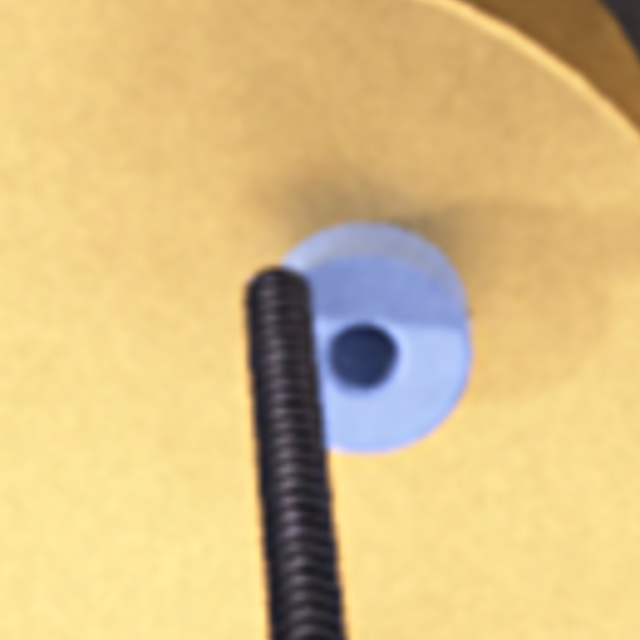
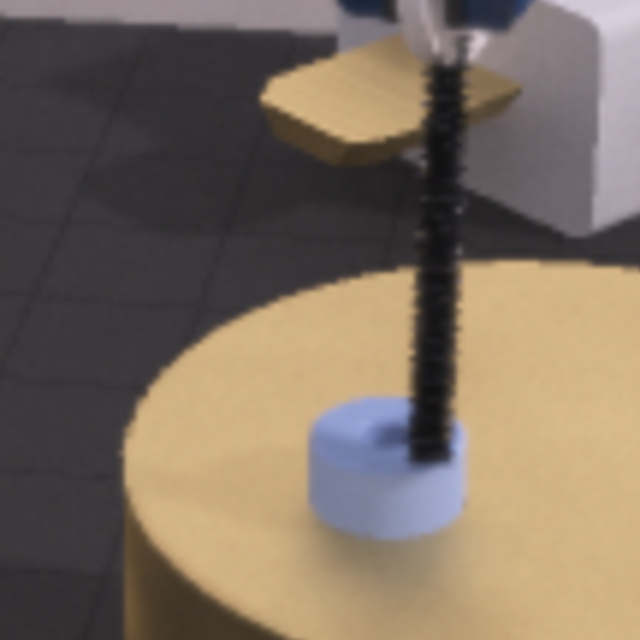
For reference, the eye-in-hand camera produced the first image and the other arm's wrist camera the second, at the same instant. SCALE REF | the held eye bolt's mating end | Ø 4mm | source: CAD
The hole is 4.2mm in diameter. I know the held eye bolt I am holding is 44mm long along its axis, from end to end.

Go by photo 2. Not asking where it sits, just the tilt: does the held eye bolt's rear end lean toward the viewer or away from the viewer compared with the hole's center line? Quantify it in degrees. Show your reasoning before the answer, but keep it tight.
If it were straight, the held eye bolt would be seen about 59° from end-on
It's seen about 80° from end-on
Its rear end leans 80 - 59 = 21° away from the viewer, so its tip points toward the viewer
=> Away, 21°

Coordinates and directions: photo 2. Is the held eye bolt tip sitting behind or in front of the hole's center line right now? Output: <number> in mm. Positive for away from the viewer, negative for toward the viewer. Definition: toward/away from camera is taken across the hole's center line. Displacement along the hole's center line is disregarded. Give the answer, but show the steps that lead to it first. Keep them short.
Photo 2: tip at [429, 462], hole at [387, 432]
Photo 1: tip at [276, 290], hole at [364, 359]
Let g be the gap along the axis, d the offset away from photo 2's camera, and s the offset to the right in photo 2
s ≈ 3.3 mm
In photo 2 it looks -2.2 mm out along the axis: 0.87 g + 0.5 d = -2.2
In photo 1 it looks -3.7 mm out along the axis: 0.37 g + 0.87 d + 0.32 s = -3.7
Solving: g = 0.8 mm, d = -5.8 mm
=> -5.8
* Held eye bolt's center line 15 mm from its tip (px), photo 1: [293, 476]
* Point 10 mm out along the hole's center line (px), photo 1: [362, 429]
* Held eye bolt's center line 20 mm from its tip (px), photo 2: [440, 204]
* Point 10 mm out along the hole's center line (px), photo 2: [391, 320]
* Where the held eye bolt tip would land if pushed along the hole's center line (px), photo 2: [429, 470]
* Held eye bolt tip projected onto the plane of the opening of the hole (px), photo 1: [277, 285]

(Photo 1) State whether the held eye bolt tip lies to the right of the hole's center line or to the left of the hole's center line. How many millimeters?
Left, 5.3 mm

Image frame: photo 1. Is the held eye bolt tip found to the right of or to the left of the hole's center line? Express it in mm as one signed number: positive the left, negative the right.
5.3
